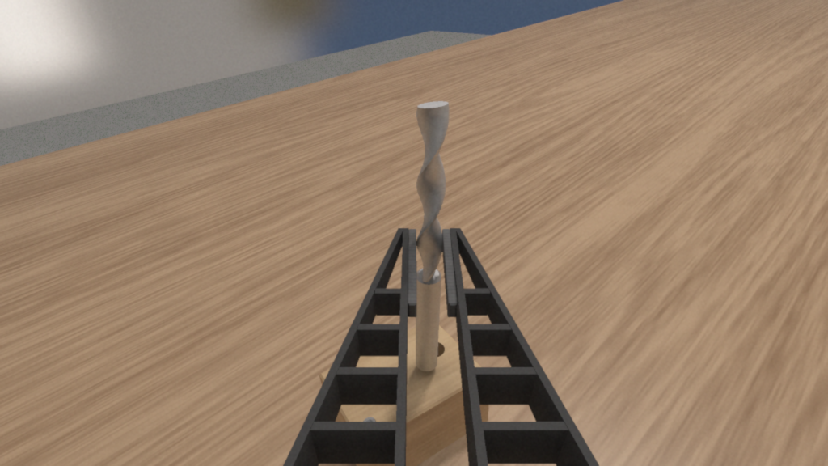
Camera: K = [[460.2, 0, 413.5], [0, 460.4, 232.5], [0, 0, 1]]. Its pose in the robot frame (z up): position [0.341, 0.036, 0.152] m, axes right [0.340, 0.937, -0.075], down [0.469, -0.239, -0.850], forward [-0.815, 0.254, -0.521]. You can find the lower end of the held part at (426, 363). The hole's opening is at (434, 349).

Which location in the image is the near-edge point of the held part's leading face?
(426, 370)

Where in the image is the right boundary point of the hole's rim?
(444, 348)

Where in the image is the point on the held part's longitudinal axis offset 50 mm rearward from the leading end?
(429, 254)

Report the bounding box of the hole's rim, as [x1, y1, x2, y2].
[423, 341, 444, 357]

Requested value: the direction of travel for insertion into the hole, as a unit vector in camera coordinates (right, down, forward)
[0.08, 0.85, 0.52]

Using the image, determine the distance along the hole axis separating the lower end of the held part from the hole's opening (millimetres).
2.2 mm

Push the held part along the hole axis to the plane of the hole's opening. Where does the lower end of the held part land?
(426, 367)

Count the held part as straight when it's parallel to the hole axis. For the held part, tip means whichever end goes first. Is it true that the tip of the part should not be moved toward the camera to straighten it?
No

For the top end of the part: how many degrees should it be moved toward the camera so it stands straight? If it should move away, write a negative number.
-6°

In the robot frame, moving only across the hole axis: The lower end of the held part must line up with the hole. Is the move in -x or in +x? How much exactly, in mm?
-x, 7.1 mm

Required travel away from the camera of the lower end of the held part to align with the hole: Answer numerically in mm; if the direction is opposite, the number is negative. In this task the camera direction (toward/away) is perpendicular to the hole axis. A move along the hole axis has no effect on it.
8.6

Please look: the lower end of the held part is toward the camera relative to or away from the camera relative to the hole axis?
Toward

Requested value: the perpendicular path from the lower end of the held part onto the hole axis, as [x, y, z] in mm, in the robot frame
[-7.1, 5.7, 0.0]

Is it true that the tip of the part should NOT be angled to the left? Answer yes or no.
yes

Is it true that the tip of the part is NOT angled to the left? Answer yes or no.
no

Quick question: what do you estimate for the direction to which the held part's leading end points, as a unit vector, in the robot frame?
[-0.12, -0.04, -0.99]
